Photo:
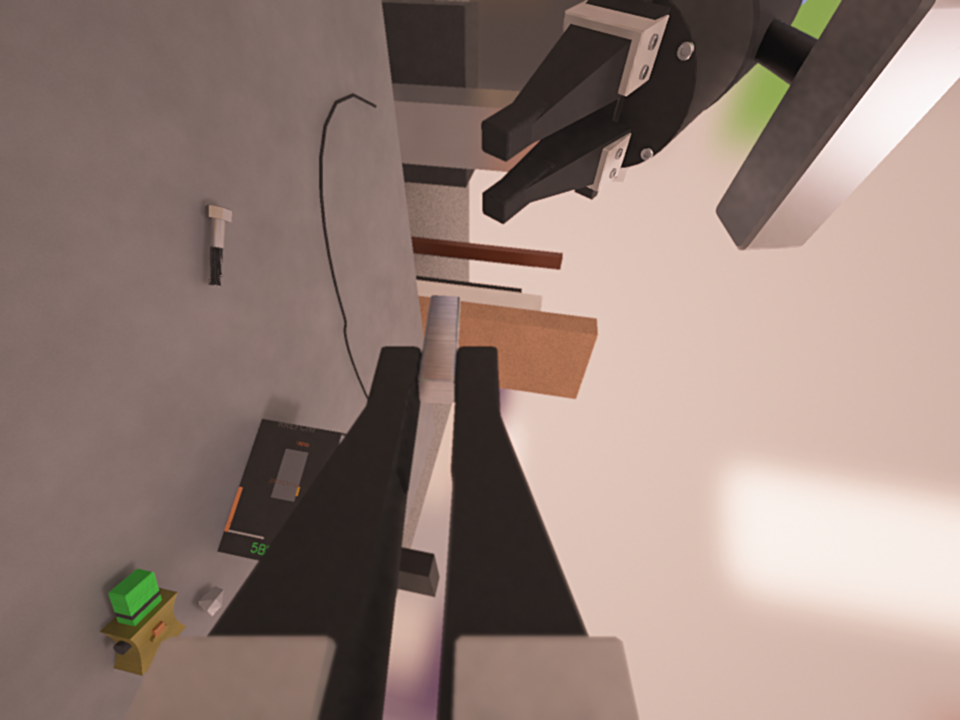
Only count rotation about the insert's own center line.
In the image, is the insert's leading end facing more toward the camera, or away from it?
Away
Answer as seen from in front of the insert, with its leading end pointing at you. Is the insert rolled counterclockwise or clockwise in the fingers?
Counterclockwise
